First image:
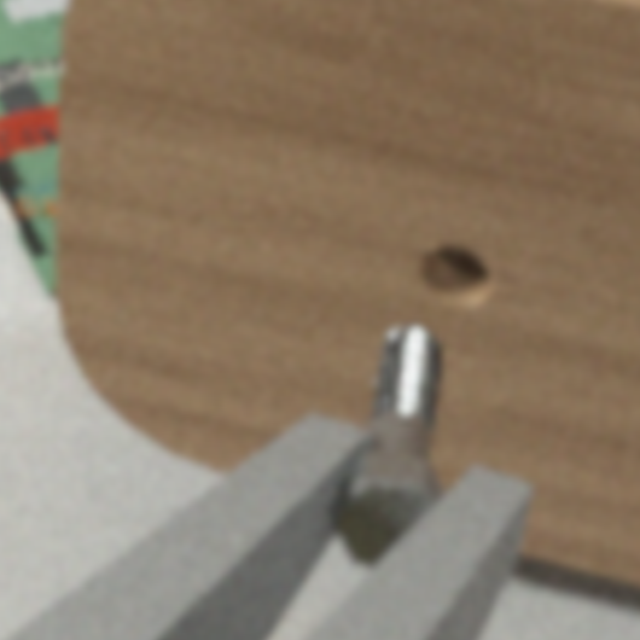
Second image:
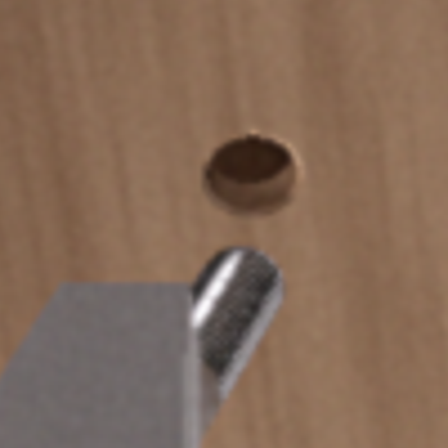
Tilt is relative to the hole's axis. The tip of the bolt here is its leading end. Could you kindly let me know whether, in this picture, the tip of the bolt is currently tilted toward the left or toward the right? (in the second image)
The tip is tilted toward the right.

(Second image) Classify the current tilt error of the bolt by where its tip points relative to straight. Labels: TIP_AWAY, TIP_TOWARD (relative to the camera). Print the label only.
TIP_AWAY

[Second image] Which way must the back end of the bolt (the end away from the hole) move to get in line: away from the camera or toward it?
Away from the camera

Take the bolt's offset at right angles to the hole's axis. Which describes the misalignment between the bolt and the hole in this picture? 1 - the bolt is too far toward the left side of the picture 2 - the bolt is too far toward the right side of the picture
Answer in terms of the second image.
1
